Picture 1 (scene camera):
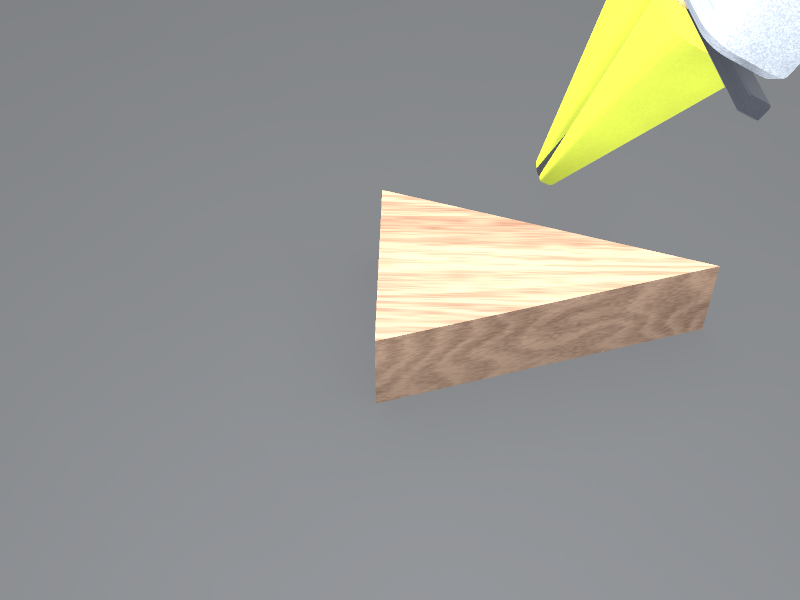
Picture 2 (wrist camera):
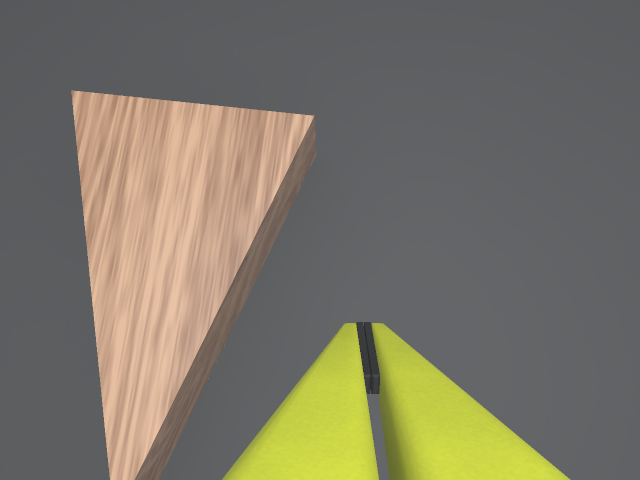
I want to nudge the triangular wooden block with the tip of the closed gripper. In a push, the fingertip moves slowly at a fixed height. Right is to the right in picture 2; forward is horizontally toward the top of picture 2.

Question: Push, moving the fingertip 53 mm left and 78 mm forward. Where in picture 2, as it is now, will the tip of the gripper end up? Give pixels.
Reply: (182, 68)

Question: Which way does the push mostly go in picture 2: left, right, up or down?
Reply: up

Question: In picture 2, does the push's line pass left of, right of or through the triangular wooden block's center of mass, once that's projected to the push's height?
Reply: Right of it

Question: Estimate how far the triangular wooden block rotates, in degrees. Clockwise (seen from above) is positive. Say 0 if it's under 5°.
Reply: -44
